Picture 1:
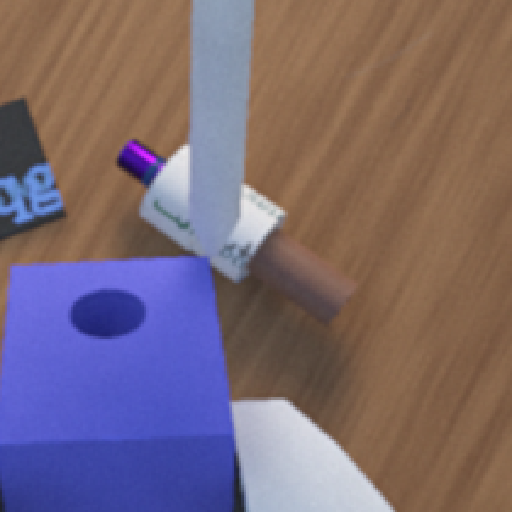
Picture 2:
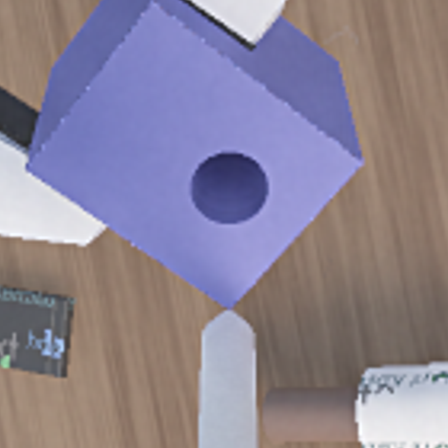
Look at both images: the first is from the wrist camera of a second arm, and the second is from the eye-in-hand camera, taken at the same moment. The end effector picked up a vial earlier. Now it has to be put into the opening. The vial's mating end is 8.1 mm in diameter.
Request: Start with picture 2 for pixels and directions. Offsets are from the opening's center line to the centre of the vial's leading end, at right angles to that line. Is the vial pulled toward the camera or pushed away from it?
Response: pushed
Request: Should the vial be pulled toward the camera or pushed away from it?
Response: pulled
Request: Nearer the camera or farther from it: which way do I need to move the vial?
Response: Nearer the camera.
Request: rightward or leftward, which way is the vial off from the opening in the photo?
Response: leftward
